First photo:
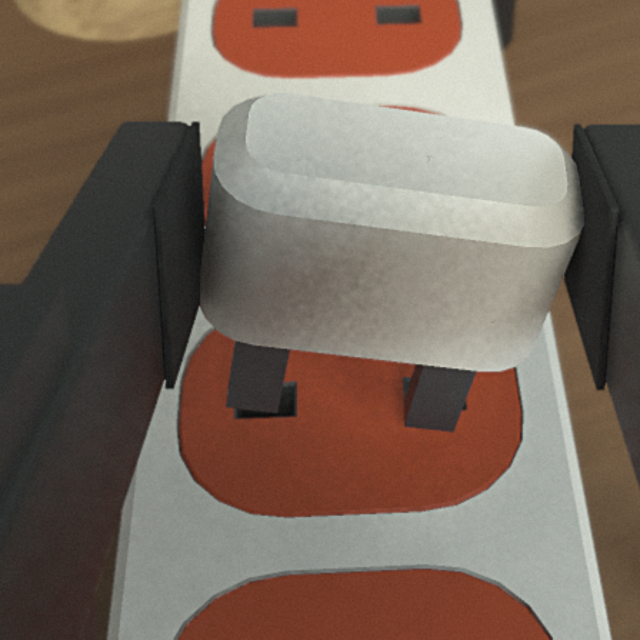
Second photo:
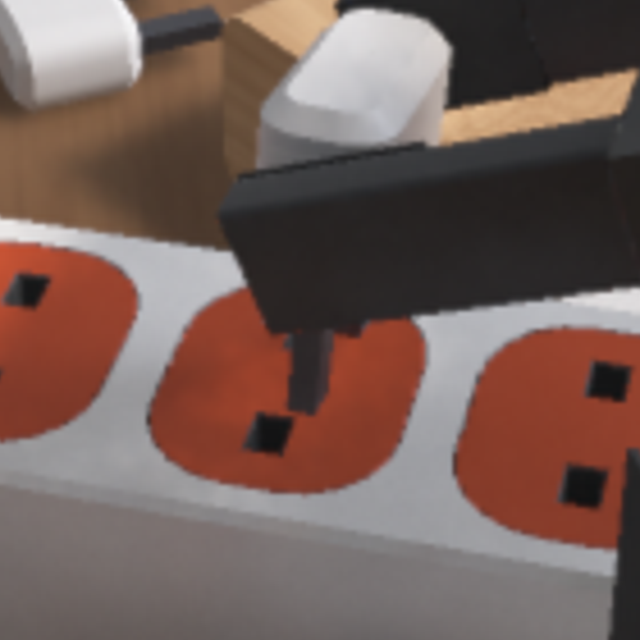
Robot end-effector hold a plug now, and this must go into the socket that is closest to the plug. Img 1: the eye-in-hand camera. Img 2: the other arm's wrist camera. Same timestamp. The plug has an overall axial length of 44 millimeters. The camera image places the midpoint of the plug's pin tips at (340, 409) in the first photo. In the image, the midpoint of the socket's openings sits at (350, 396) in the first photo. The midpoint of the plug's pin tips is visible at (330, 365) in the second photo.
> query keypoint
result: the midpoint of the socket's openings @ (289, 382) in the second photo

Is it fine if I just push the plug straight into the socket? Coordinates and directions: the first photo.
No. Tilt the plug's top 10° left and 2° farther from the camera, pivoting on its lower end. Twist it 3° counterclockwise, as seen from its top. Move the plug 1.2 mm right and 6.1 mm farther from the camera. Then push it straight in.
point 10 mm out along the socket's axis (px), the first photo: (348, 346)
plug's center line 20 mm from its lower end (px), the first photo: (368, 305)
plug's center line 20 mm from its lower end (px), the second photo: (343, 233)
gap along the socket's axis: 5.4 mm
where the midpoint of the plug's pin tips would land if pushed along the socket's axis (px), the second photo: (329, 395)
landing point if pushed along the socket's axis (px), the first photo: (341, 435)
